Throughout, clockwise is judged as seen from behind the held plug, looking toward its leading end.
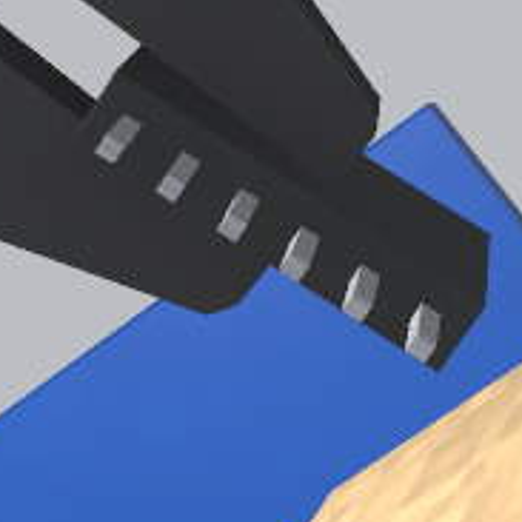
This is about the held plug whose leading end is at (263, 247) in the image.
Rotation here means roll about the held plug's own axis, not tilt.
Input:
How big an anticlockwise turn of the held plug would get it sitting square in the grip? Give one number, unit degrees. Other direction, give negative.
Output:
5
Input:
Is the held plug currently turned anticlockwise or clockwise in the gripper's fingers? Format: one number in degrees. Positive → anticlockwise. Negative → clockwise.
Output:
-5
